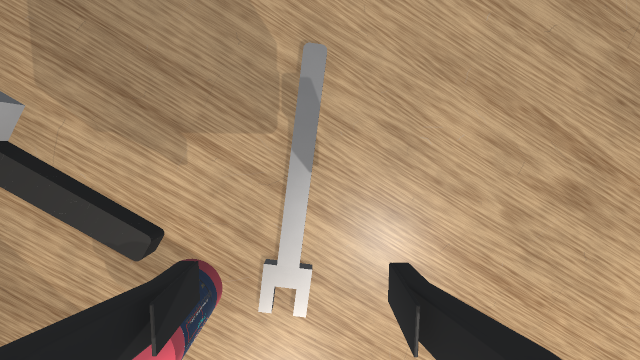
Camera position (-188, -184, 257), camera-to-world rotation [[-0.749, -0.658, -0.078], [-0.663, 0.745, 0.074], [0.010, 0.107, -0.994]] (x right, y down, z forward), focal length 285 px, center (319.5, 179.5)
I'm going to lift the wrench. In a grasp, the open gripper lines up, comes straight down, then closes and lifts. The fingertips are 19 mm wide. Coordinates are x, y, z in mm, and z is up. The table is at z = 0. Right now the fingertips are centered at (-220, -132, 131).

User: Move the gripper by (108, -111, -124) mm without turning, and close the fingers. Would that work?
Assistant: No.

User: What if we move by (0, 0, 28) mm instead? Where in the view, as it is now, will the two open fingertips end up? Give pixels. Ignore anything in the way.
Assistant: (168, 315) and (407, 316)

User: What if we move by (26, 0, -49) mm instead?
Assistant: (198, 218) and (338, 219)
